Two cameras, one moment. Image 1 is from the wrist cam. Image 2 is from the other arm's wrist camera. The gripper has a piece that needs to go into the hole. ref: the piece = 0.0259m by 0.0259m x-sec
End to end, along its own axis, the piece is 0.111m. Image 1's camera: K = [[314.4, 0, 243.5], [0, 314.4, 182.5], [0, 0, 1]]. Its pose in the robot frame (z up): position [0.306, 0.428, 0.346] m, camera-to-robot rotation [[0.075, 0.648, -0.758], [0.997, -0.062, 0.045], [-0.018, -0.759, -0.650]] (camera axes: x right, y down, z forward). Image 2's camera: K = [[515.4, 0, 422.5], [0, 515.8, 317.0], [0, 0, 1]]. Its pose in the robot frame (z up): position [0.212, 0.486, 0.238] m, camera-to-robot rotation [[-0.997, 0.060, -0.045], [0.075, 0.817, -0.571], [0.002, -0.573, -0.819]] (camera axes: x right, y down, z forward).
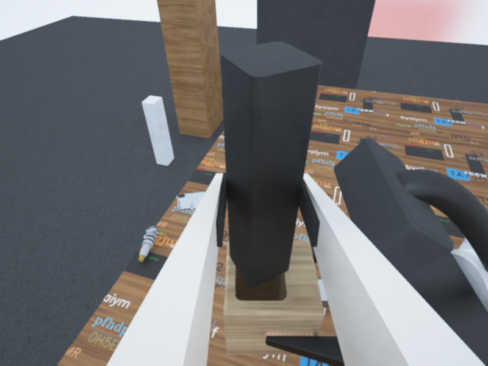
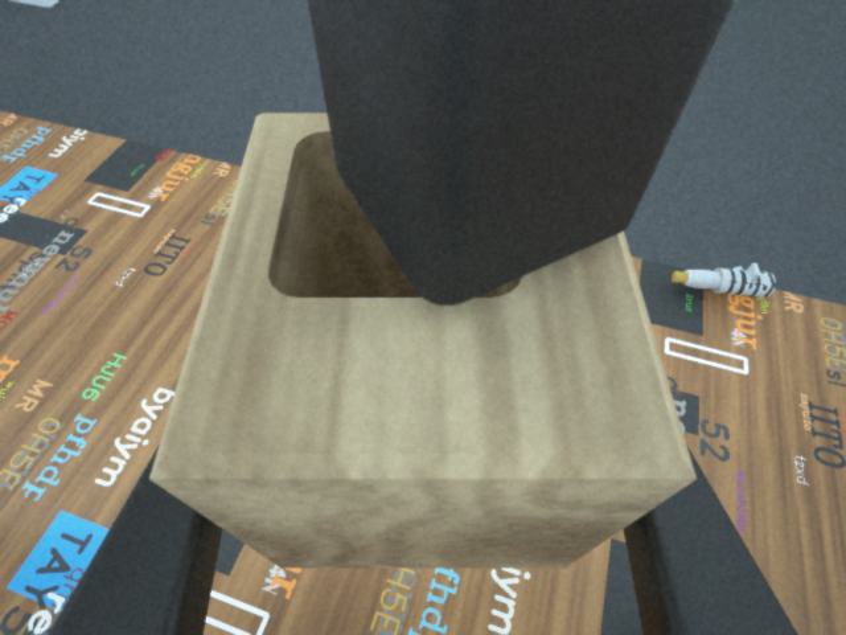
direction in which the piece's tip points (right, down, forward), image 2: [0.00, 0.56, 0.83]

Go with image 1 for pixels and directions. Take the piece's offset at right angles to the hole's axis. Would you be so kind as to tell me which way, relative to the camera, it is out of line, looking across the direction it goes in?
Away from the camera
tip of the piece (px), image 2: (478, 187)
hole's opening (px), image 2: (398, 203)
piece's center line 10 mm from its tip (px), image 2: (487, 107)
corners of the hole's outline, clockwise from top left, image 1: (235, 256), (282, 256), (287, 300), (234, 300)
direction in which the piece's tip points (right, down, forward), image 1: [0.00, 0.76, 0.65]
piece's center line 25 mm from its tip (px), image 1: (260, 231)
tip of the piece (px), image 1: (258, 260)

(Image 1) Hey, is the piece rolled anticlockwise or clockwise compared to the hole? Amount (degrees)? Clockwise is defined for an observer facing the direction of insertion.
28° anticlockwise
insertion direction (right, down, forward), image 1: [0.00, 0.76, 0.65]

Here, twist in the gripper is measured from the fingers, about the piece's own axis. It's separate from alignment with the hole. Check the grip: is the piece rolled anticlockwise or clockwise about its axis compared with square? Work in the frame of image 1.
anticlockwise
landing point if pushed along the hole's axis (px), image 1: (258, 263)
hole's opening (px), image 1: (260, 277)
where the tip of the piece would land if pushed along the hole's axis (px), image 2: (476, 201)

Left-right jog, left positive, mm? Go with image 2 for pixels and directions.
9.0 mm
